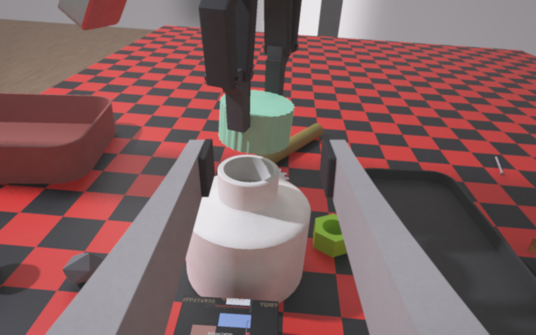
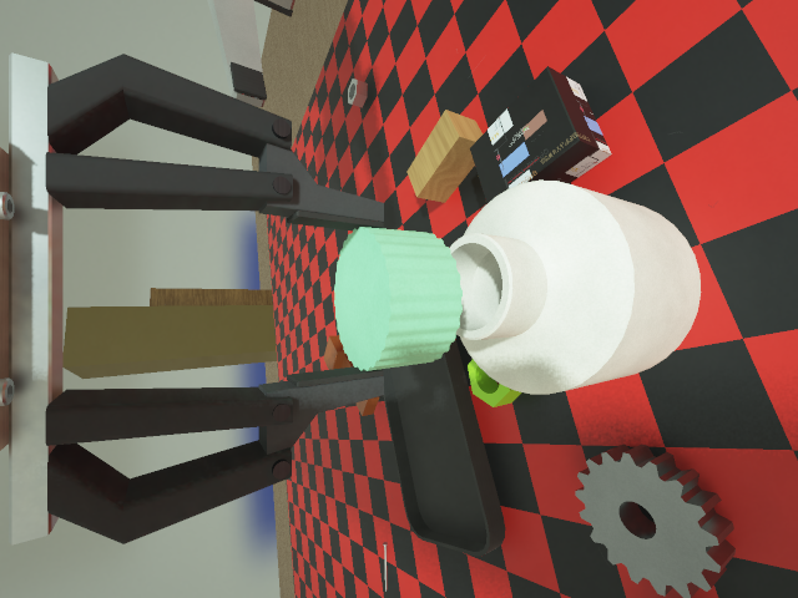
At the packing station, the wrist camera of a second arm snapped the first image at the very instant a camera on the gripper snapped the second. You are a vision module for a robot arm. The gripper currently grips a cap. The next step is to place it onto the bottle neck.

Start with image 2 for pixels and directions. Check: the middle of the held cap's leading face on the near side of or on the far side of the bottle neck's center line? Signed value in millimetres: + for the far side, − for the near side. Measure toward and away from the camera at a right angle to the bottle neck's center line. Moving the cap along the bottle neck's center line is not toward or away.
1.1

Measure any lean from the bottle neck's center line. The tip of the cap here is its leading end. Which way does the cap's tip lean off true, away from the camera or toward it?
Toward

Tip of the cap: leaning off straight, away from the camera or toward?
Toward

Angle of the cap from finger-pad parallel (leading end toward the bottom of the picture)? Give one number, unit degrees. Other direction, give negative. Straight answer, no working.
-1
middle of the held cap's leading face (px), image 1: [254, 137]
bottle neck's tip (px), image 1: [248, 168]
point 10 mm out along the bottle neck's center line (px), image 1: [249, 155]
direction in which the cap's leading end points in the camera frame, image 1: [-0.11, 0.86, 0.49]
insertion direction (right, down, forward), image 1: [-0.05, 0.86, 0.50]
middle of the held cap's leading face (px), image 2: [420, 297]
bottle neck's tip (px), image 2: [468, 286]
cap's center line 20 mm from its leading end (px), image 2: [370, 298]
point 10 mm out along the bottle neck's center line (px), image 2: [448, 286]
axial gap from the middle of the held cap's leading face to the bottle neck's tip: 21.7 mm
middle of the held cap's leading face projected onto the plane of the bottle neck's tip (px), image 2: [465, 297]
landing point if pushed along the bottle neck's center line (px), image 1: [252, 166]
